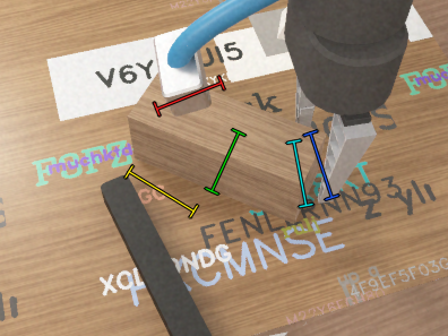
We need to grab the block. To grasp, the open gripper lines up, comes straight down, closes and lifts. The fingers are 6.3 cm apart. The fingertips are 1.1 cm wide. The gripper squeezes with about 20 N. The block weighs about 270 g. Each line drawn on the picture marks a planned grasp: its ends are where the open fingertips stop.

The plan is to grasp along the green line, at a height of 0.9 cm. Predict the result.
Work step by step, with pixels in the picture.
Open fingertips: [211, 191] and [238, 132]
Way in: clear.
The fingers overlap it by 5.0 cm from their tips.
Width at the pads: 5.2 cm
Once gripped, the pads press on it head-on.
Weight: about 270 g
Center of mass: [225, 146], 0.0 cm horizontally from the middle of where it's gripped
The pads can hold that.
Answer: It's held firmly, and lifts cleanly.
